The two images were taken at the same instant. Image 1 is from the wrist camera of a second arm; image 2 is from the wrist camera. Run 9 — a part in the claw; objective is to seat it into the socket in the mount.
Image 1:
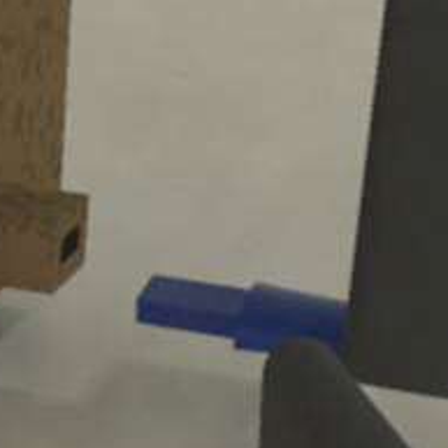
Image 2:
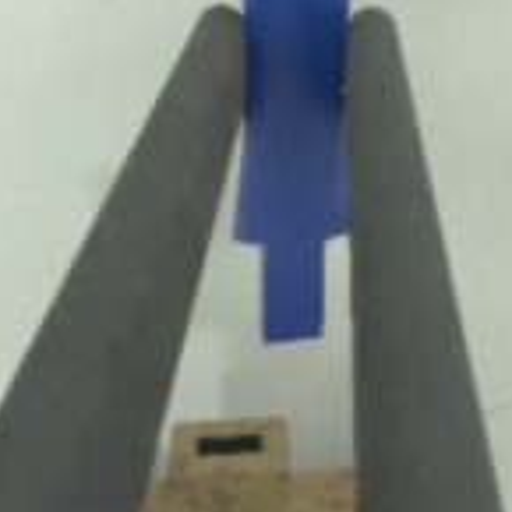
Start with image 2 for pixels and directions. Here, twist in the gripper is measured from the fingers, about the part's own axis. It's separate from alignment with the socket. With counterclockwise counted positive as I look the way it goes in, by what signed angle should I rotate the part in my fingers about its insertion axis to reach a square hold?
-12°
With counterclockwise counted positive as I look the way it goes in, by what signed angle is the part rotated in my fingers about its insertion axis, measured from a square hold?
12°
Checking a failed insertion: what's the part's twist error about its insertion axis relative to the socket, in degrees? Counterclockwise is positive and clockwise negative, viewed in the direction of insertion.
7°
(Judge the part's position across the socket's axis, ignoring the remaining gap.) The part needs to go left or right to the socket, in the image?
Left
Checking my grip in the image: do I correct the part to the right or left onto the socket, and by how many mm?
Left, 7 mm
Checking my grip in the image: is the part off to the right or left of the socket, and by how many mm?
Right, 7 mm
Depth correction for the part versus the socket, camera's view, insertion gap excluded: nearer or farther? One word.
nearer
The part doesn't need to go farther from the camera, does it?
No, it doesn't.
